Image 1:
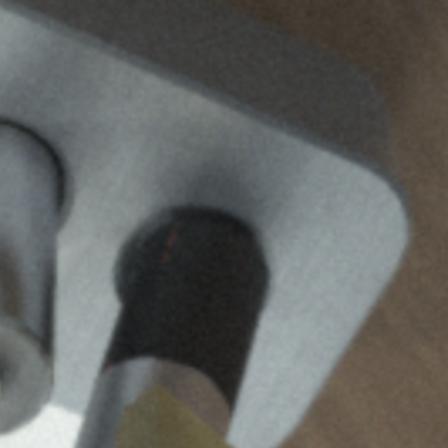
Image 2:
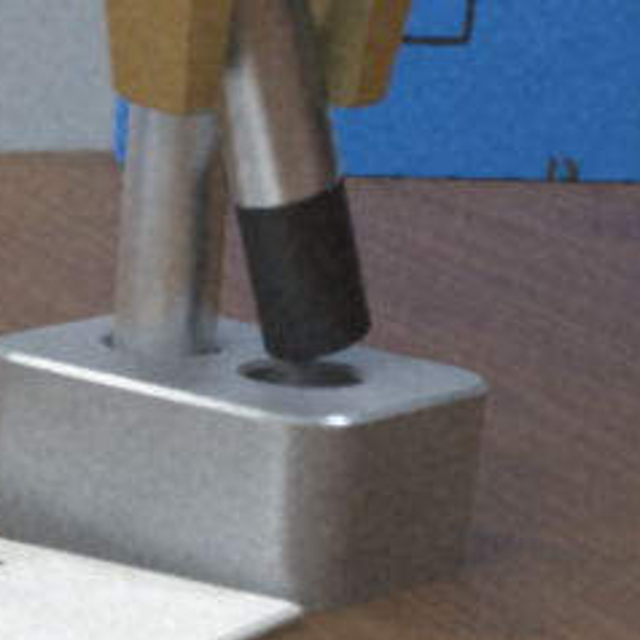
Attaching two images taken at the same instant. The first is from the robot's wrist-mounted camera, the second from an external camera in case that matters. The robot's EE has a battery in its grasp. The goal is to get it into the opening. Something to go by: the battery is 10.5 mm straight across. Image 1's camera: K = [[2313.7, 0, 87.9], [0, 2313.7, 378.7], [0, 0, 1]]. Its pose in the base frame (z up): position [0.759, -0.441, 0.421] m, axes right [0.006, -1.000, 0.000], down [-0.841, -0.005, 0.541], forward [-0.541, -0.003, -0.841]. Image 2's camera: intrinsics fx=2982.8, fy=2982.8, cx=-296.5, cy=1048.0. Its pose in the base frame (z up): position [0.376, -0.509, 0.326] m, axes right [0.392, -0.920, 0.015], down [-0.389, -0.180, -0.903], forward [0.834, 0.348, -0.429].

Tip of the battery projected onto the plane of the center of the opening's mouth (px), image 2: (315, 368)
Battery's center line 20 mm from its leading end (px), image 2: (279, 142)
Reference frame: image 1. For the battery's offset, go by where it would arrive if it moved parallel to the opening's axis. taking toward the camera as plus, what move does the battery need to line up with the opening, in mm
-2.3 mm
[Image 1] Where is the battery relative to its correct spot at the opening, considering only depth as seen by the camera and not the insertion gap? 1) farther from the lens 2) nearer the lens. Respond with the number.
2
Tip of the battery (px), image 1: (205, 266)
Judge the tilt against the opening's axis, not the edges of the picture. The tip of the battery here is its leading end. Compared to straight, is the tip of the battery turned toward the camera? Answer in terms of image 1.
Yes
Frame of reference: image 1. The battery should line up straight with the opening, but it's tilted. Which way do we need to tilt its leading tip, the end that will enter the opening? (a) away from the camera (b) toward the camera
a
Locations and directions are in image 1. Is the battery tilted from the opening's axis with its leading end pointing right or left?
Right
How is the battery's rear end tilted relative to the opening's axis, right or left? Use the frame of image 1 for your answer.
Left
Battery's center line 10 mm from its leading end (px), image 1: (177, 355)
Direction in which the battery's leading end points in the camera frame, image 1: [0.24, -0.70, 0.68]
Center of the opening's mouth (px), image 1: (194, 275)
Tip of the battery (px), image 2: (318, 340)
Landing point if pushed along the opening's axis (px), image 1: (203, 249)
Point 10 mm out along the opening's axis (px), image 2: (314, 269)
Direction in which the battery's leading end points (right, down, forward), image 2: [0.29, 0.81, 0.51]
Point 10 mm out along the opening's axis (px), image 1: (200, 341)
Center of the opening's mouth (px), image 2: (304, 373)
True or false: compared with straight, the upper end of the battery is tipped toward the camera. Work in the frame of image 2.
True
